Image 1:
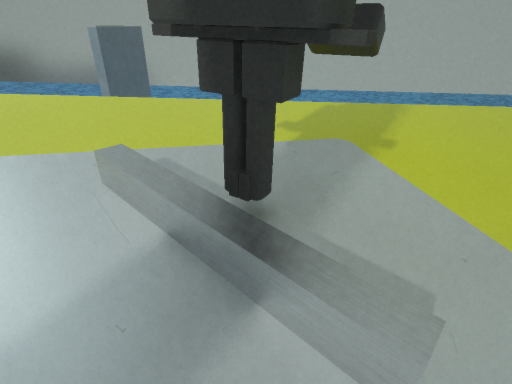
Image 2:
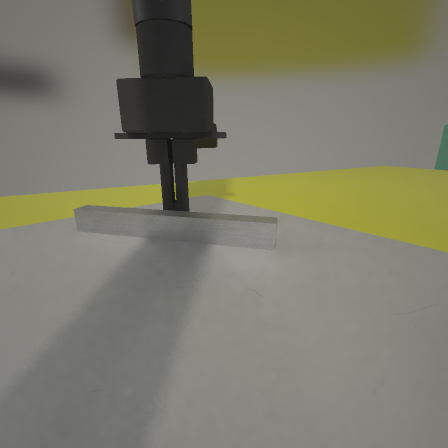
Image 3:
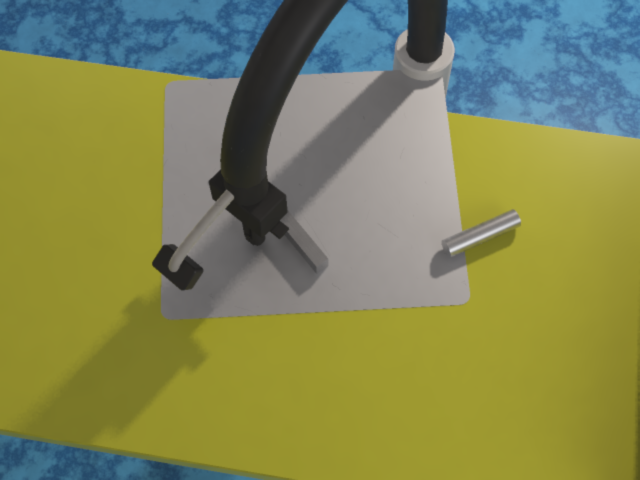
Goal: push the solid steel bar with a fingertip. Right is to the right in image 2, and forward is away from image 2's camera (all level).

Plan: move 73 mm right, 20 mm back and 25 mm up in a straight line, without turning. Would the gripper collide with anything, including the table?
No.
